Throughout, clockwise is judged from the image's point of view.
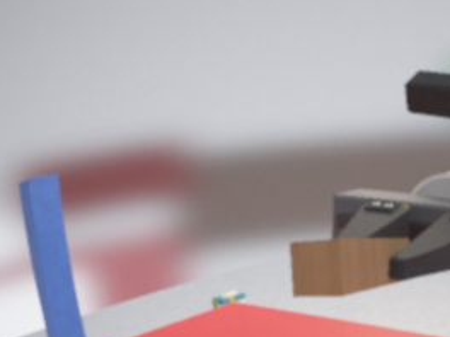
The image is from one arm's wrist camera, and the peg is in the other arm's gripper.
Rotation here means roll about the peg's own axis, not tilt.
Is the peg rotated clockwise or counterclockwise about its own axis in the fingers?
Counterclockwise

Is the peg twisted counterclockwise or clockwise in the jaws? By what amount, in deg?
10 degrees counterclockwise
